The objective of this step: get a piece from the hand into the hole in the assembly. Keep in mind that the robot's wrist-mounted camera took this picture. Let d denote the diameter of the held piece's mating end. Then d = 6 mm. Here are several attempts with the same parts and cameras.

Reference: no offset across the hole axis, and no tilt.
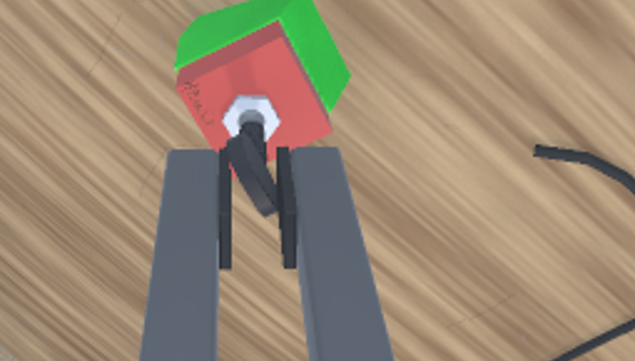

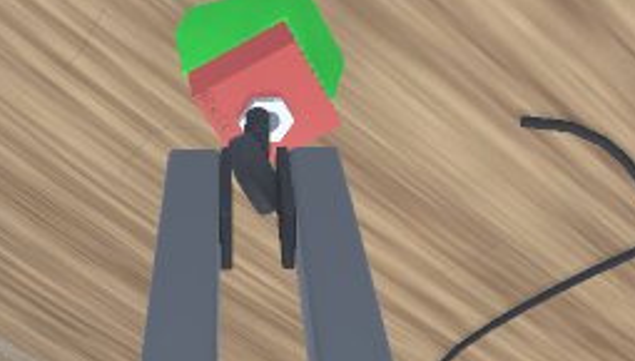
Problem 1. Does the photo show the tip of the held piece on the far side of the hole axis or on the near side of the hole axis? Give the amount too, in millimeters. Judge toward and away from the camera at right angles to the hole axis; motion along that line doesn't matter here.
near side, 8.4 mm
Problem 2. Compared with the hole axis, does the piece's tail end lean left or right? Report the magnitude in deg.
left, 12°
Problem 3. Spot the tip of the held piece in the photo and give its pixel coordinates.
(257, 116)
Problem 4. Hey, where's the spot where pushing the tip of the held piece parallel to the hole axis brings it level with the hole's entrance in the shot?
(251, 97)

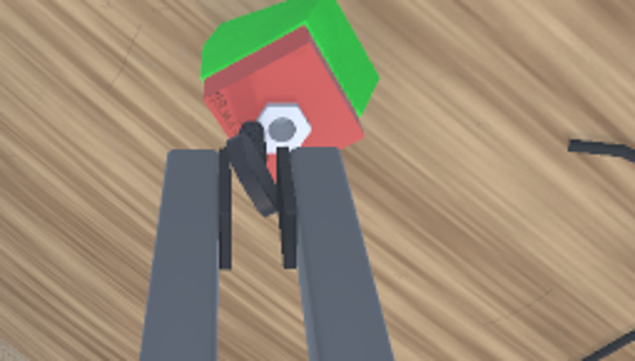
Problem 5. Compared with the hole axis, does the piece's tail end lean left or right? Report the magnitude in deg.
0°
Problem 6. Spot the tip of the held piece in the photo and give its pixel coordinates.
(251, 131)
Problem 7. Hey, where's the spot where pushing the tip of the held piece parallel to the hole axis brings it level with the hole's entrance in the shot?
(251, 130)

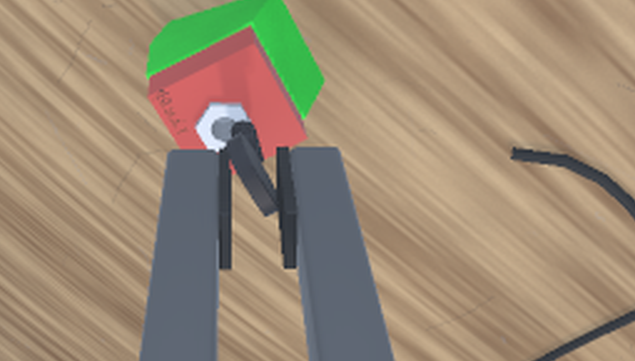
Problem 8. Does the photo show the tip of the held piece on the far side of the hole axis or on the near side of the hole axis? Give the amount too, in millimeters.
near side, 0.1 mm
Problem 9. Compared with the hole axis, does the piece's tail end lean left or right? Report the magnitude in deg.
right, 3°
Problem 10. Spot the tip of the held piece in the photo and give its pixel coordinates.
(243, 130)
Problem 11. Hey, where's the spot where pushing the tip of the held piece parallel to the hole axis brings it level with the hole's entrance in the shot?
(242, 127)
